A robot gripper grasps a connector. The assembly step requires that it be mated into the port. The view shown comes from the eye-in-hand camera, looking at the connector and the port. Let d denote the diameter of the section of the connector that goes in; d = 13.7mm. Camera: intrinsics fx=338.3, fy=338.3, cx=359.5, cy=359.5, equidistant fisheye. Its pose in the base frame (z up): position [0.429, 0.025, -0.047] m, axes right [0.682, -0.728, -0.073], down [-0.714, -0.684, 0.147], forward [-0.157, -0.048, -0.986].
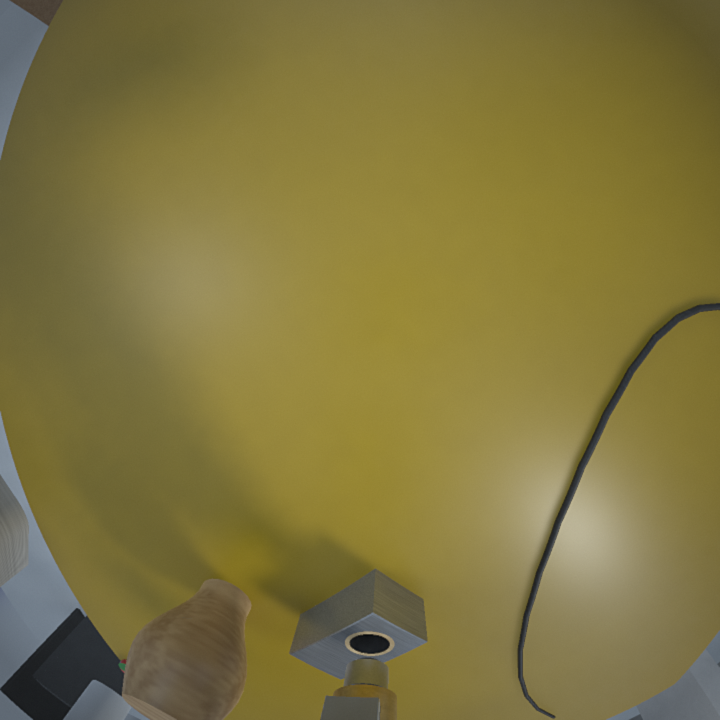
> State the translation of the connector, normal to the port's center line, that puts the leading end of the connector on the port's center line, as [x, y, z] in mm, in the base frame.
[1.1, 0.8, 0.0]
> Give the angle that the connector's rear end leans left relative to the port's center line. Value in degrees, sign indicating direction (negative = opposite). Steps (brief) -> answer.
Tip at (367,664)
10 mm back along its center line: (365,687)
If it were straight, that would be at (365,688)
The difference has a component of 0.1 px left
At about 3.27 px/mm, that's 0.1 / 3.27 = 0.0 mm
Its rear end leans asin(0.0 / 10) = 0° that way
Answer: 0
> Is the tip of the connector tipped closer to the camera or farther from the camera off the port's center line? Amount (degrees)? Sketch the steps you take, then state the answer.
If it were straight, the connector would be seen about 60° from end-on
It's seen about 57° from end-on
Its rear end leans 60 - 57 = 3° closer to the camera, so its tip points farther from the camera
Answer: 3° farther
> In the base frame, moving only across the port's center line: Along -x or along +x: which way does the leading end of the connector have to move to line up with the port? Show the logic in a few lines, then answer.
Move right ≈ 0.1 mm, along [0.67, -0.74, 0.00]
Move farther from the camera ≈ -1.4 mm, along [-0.74, -0.67, 0.00]
x: 0.1 × 0.67 + -1.4 × -0.74 = 1.1 mm
Answer: +x
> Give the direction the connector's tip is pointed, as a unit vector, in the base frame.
[-0.03, -0.03, -1.00]
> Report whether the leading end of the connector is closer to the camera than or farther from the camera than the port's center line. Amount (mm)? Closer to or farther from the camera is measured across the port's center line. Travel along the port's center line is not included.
1.4 mm farther
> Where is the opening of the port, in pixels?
(369,644)
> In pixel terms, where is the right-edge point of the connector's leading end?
(382,665)
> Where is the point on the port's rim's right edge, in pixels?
(390,644)
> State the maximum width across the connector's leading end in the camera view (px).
29
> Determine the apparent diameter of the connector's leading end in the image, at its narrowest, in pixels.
14
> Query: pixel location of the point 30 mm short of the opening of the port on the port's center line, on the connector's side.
(363,717)
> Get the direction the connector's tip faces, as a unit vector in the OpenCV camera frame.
[0.08, -0.10, 0.99]
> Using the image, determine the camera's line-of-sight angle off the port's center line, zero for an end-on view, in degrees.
57
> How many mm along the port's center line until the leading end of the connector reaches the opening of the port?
8.1 mm
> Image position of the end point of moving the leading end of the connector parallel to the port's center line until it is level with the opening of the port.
(369,646)
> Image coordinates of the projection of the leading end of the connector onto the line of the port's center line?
(368,662)
